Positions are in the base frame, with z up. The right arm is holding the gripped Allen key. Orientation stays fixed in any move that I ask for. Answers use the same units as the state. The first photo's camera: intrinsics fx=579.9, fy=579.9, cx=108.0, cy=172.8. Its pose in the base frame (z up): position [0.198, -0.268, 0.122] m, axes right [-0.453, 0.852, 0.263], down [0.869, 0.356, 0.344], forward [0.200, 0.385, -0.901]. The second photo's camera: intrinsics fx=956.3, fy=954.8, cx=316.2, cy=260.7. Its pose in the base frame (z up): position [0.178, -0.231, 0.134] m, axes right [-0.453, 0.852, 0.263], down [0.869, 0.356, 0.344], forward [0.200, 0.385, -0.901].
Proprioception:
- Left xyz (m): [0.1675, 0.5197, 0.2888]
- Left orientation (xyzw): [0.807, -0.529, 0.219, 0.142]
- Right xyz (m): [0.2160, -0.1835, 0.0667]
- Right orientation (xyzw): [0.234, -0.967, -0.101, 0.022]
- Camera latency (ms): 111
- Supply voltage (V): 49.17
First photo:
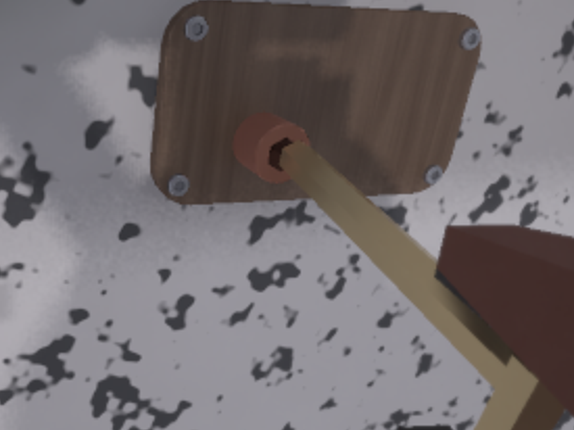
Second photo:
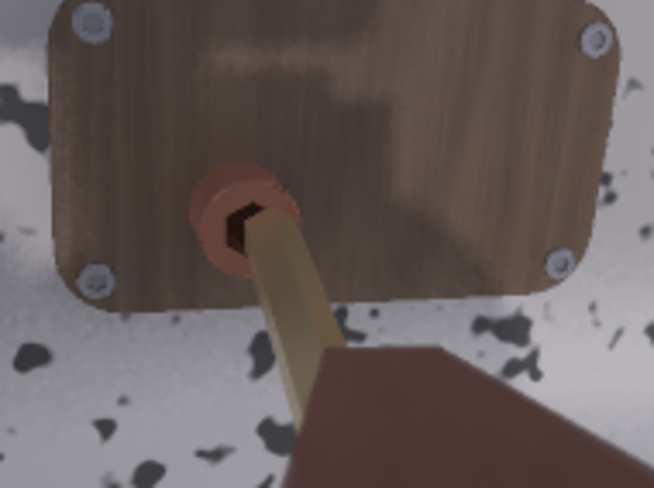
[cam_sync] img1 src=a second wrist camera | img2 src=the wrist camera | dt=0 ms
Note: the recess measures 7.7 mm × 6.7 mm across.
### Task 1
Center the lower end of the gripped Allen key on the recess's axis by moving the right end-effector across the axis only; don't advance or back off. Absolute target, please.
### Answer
[0.2169, -0.1854, 0.0667]
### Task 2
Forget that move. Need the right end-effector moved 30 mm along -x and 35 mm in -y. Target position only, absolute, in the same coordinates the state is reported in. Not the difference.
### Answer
[0.1860, -0.2185, 0.0667]
